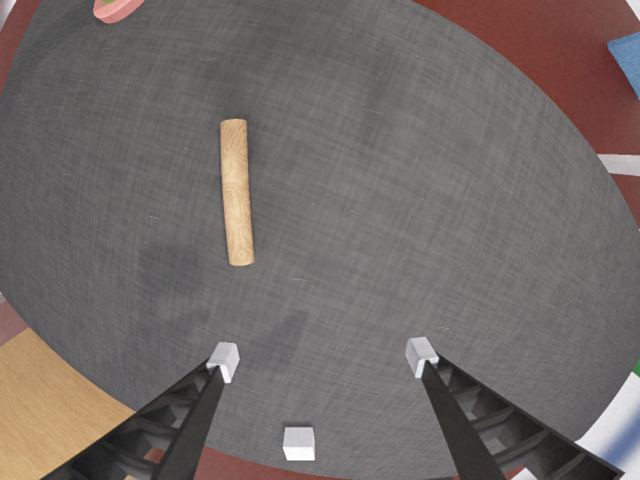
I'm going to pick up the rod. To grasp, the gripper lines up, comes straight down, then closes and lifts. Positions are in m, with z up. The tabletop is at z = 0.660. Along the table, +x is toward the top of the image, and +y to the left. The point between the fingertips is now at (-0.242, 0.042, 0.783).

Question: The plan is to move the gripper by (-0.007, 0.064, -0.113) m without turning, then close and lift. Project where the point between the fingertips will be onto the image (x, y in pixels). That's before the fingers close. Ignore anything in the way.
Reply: (242, 271)

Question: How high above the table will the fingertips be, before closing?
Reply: 0.010 m

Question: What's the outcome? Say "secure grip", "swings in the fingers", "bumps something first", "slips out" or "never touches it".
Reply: never touches it

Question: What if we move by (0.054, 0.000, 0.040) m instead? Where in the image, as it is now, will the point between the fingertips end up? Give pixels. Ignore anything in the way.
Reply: (327, 250)

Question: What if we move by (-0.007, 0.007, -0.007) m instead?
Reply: (306, 355)

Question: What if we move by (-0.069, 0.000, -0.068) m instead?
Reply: (320, 368)

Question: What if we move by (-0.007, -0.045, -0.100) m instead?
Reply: (377, 278)
